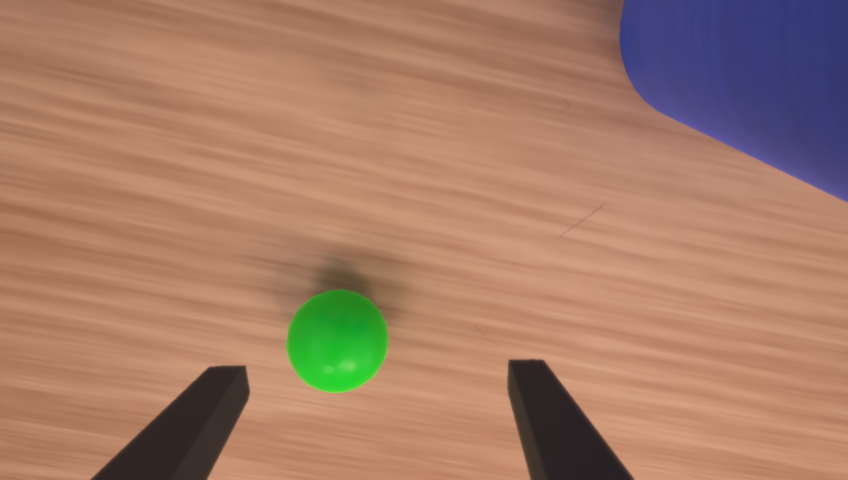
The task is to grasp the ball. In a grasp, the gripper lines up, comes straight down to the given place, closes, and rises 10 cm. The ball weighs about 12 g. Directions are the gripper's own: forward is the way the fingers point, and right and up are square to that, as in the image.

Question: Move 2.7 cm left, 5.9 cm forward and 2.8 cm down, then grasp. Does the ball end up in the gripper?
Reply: Yes

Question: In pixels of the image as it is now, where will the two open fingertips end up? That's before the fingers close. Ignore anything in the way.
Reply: [242, 344] and [394, 340]

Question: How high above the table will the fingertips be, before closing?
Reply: 1.8 cm

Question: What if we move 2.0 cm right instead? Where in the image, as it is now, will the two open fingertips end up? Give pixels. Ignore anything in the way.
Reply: [347, 376] and [608, 371]

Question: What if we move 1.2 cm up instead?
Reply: [238, 324] and [510, 318]

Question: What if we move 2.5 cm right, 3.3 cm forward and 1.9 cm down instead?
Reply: [391, 363] and [576, 360]
